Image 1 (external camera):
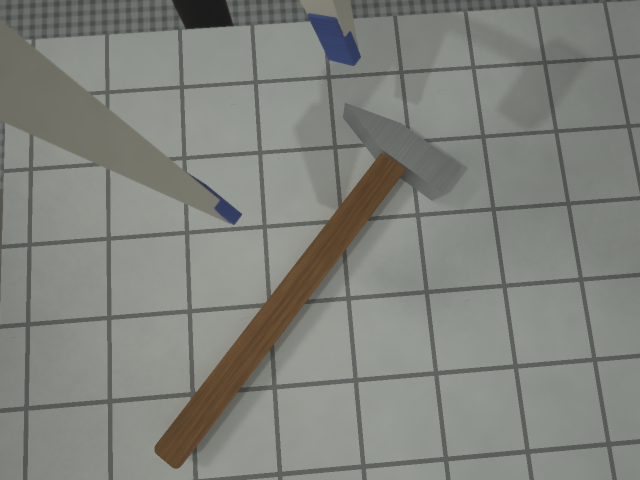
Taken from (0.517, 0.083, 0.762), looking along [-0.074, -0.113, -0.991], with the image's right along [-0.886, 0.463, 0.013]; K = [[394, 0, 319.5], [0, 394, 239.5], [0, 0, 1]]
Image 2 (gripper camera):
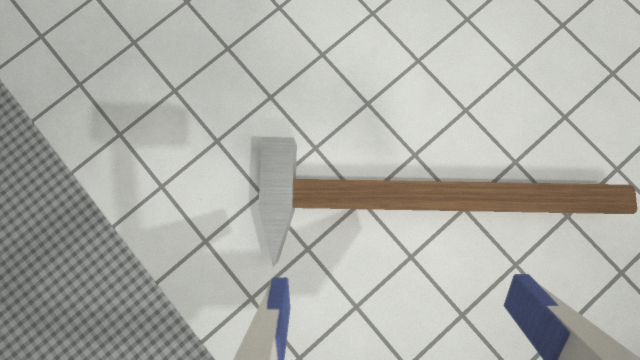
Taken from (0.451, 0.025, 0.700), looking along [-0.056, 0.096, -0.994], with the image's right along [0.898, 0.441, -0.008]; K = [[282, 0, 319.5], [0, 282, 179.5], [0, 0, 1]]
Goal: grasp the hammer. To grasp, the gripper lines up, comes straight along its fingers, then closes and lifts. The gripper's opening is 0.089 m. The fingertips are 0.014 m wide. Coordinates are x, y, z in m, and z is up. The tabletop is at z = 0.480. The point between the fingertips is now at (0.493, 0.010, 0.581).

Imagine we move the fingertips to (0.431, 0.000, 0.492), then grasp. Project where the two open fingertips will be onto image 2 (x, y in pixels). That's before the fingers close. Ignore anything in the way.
(220, 231) and (342, 229)

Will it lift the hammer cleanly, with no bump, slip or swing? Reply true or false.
true
